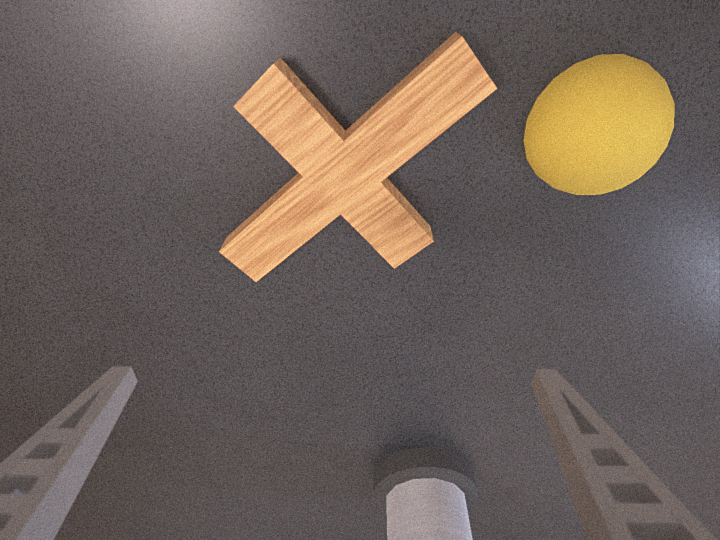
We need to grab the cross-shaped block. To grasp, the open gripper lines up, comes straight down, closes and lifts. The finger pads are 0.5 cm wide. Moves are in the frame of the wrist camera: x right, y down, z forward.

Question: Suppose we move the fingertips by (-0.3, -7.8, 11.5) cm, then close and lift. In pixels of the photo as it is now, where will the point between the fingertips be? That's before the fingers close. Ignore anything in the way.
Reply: (339, 168)

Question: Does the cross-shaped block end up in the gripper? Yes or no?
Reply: Yes
